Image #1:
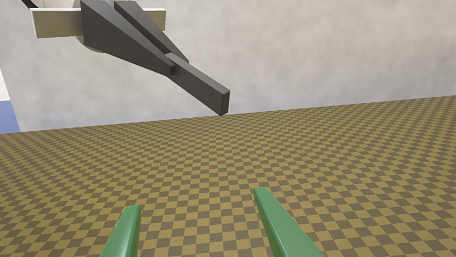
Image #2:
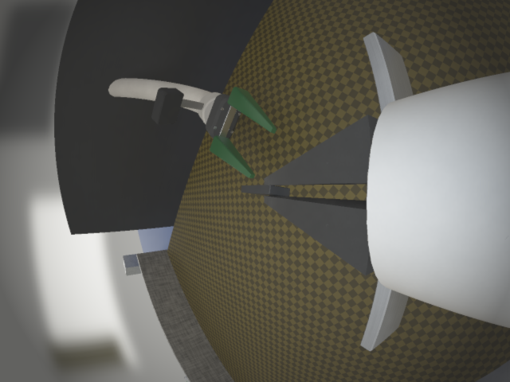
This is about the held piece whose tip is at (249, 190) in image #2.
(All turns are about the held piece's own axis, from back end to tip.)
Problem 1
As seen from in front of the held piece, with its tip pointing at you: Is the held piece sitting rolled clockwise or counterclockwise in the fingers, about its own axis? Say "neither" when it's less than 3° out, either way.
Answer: counterclockwise
